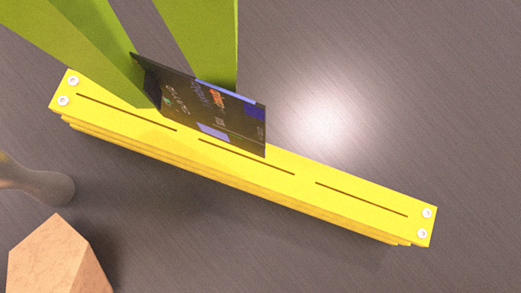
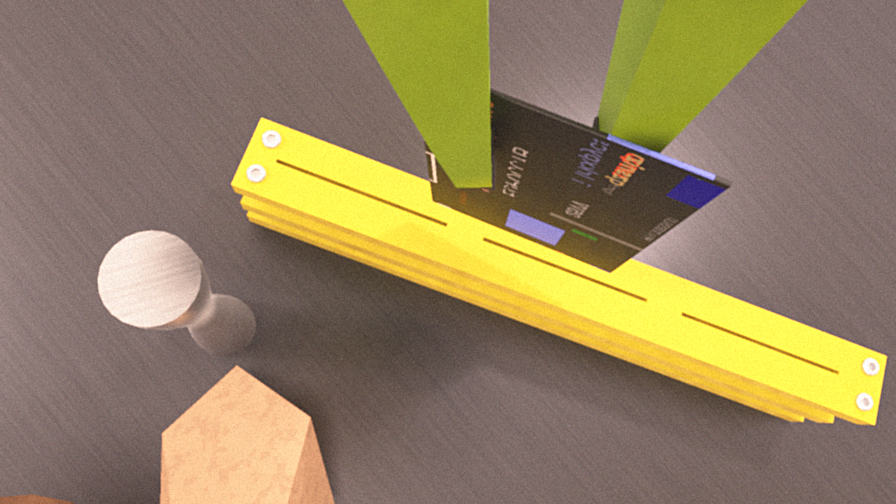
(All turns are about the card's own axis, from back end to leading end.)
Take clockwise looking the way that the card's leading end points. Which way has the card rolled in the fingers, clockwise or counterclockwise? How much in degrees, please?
clockwise, 23°
